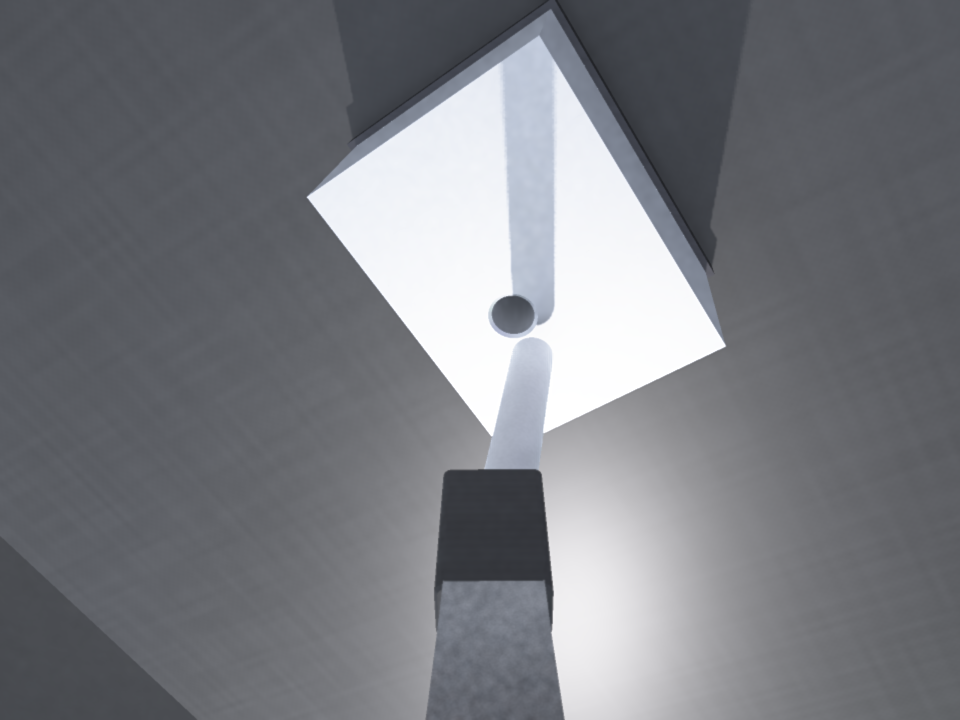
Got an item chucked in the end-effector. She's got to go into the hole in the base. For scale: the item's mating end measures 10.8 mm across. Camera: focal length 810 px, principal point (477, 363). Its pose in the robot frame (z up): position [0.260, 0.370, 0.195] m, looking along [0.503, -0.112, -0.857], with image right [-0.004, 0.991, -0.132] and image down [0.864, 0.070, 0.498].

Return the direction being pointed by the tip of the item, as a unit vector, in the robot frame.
[0.04, 0.01, -1.00]
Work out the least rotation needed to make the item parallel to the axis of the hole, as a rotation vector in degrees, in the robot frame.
[-1, 2, 0]
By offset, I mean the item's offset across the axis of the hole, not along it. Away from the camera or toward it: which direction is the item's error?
Away from the camera.
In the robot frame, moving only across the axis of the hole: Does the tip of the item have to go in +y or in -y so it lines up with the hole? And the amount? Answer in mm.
-y, 6.0 mm
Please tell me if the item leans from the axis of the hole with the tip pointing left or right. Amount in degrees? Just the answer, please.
Right, 1 deg
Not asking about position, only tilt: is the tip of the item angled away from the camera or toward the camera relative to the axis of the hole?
Away
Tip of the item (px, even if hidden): (532, 354)
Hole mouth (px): (512, 316)
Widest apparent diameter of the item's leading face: 38 px
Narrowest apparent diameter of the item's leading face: 33 px
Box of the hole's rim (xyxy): [491, 296, 534, 335]
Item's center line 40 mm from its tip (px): (517, 438)
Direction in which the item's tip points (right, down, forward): [0.14, -0.46, 0.87]
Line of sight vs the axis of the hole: 27 deg
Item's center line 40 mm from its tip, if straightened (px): (519, 445)
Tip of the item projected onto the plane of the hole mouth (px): (534, 342)
